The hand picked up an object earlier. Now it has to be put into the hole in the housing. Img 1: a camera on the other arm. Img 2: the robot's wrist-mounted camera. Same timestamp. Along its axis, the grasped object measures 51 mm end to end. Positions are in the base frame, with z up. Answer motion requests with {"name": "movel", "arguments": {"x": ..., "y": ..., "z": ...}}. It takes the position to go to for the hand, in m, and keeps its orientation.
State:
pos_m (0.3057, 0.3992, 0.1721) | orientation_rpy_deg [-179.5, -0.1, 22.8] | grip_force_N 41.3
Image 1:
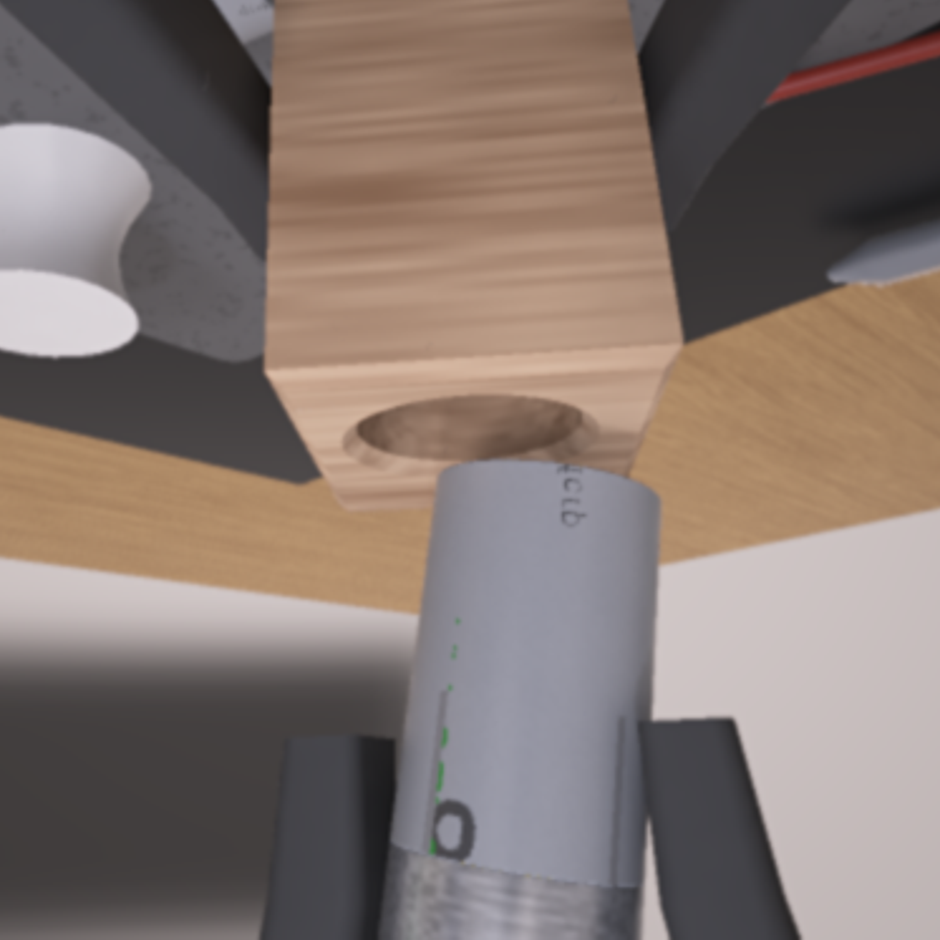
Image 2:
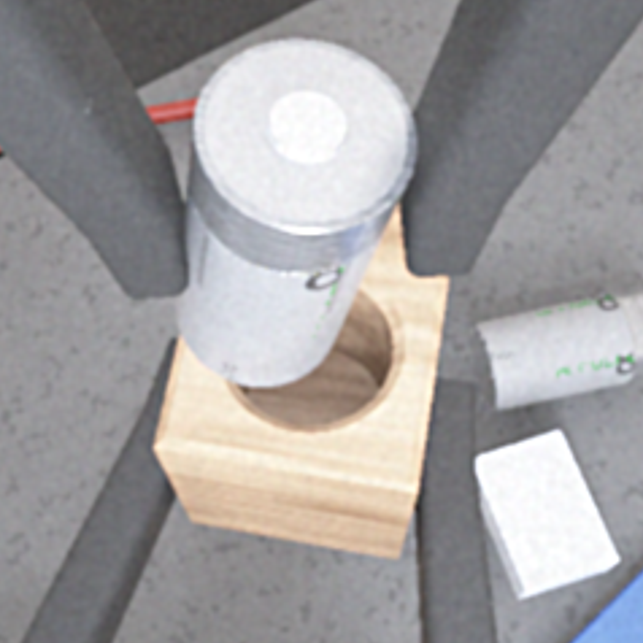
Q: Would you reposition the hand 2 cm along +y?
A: {"name": "movel", "arguments": {"x": 0.3057, "y": 0.4192, "z": 0.1721}}
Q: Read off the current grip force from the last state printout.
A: 41.3 N
